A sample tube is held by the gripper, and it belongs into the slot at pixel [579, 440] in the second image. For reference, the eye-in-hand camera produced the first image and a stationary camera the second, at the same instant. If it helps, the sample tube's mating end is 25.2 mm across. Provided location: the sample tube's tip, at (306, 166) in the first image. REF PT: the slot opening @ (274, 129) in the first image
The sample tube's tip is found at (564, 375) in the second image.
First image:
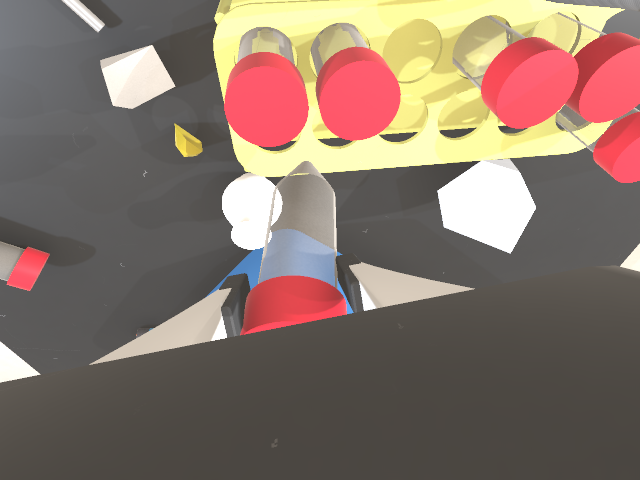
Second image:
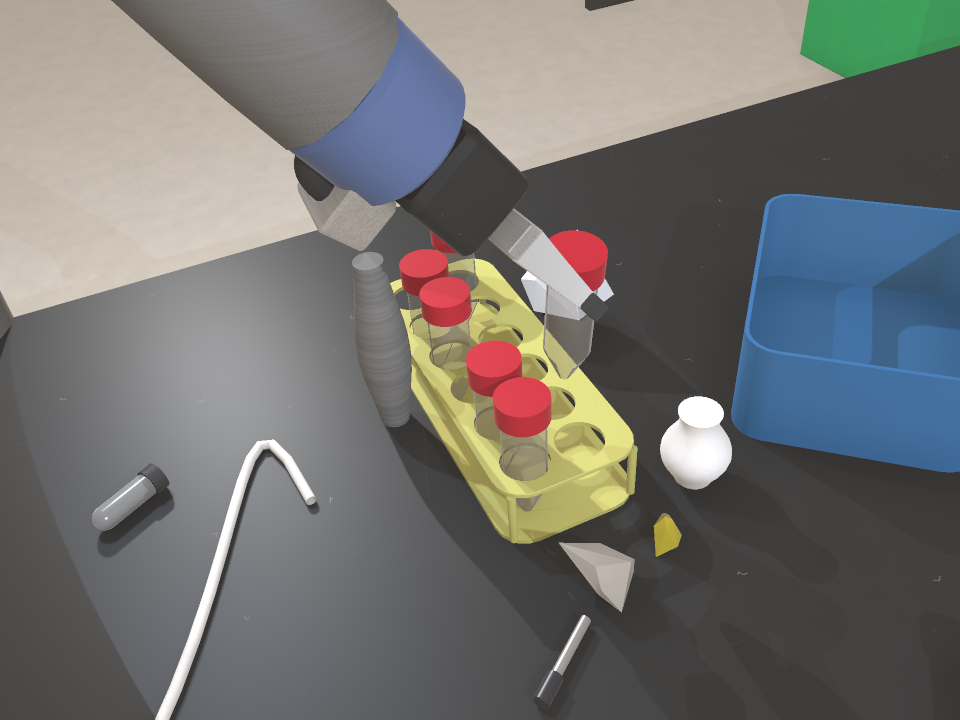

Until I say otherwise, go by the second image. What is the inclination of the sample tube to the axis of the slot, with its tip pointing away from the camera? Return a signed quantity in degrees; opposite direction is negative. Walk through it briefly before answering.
If it were straight, the sample tube would be seen about 48° from end-on
It's seen about 42° from end-on
Its rear end leans 48 - 42 = 6° towards the camera, so its tip points away from the camera
Answer: 6
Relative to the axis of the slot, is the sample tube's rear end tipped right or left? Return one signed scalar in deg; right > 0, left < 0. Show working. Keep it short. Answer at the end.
Tip at (564, 375)
50 mm back along its center line: (570, 309)
If it were straight, that would be at (563, 302)
The difference has a component of 6.7 px right
At about 1.99 px/mm, that's 6.7 / 1.99 = 3.4 mm
Its rear end leans asin(3.4 / 50) = 4° that way, so its tip points left
Answer: 4
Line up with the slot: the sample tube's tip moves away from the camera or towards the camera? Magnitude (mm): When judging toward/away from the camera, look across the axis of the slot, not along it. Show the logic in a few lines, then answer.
The second image: tip at (564, 375), slot at (579, 440)
The first image: tip at (306, 166), slot at (274, 129)
Let g be the gap along the axis, d the offset away from the second image's camera, and s the offset to the right in the second image
s ≈ -8.4 mm
In the second image it looks 35.0 mm out along the axis: 0.69 g + 0.72 d + 0.01 s = 35.0
In the first image it looks 13.4 mm across the axis (right is positive): 0.9 d - 0.43 s = 13.4
Solving: g = 39.5 mm, d = 10.9 mm
Answer: 10.9 mm towards
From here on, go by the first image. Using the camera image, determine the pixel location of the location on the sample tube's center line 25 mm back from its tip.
(303, 202)
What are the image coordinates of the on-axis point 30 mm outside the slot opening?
(275, 161)
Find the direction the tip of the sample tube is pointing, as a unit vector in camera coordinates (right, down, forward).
[0.01, -0.71, 0.70]
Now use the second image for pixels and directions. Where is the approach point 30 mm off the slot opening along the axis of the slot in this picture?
(579, 401)
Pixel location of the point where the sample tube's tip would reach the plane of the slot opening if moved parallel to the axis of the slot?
(564, 426)
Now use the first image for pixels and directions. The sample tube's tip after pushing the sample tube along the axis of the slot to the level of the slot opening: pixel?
(300, 124)
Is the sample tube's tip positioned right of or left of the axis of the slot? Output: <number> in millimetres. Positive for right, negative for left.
13.6
